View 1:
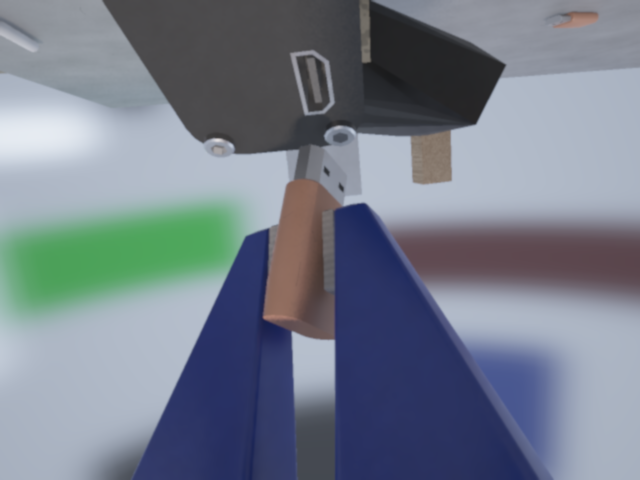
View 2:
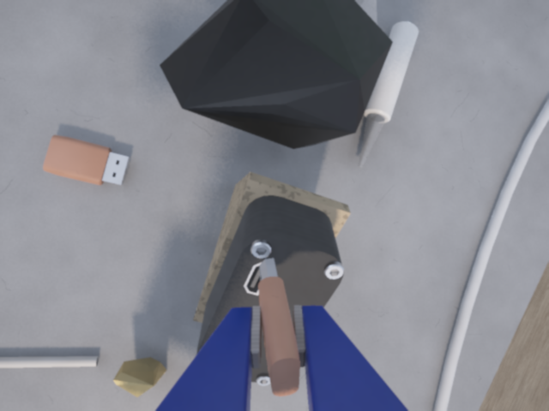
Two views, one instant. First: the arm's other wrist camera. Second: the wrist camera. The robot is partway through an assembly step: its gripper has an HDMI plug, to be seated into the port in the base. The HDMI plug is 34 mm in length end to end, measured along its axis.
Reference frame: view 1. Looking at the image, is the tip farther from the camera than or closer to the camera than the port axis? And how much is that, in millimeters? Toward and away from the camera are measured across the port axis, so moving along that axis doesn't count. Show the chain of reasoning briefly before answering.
View 1: tip at (327, 163), port at (314, 85)
View 2: tip at (266, 274), port at (257, 278)
Let g be the gap along the axis, d the offset away from view 1's camera, and s the offset to the right in view 1
s ≈ 1.9 mm
In view 1 it looks 15.2 mm out along the axis: 0.71 g + 0.7 d - 0.01 s = 15.2
In view 2 it looks -1.4 mm out along the axis: 0.7 g - 0.65 d - 0.3 s = -1.4
Solving: g = 9.8 mm, d = 11.8 mm
Answer: Farther, 11.8 mm
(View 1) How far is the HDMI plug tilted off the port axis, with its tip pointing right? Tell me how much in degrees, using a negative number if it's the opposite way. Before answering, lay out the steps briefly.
Tip at (327, 163)
30 mm back along its center line: (305, 306)
If it were straight, that would be at (331, 307)
The difference has a component of 26.3 px left
At about 5.7 px/mm, that's 26.3 / 5.7 = 4.6 mm
Its rear end leans asin(4.6 / 30) = 9° that way, so its tip points right
Answer: 9
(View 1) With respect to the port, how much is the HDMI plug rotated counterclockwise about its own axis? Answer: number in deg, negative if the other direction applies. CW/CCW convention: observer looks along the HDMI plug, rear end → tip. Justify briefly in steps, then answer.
Across its tip, its midline runs from (317, 165) to (336, 161)
Matched to the port, that would run from (316, 163) to (337, 164)
So it's rolled about 23° counterclockwise
Answer: 23
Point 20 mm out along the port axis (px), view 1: (317, 175)
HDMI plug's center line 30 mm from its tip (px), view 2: (282, 362)
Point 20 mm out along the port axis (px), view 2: (255, 324)
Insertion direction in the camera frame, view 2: [-0.02, -0.54, 0.84]
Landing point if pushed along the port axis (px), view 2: (267, 254)
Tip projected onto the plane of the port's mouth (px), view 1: (325, 125)
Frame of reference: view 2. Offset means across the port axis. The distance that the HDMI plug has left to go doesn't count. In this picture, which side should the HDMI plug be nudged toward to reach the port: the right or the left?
It should be nudged toward the left.
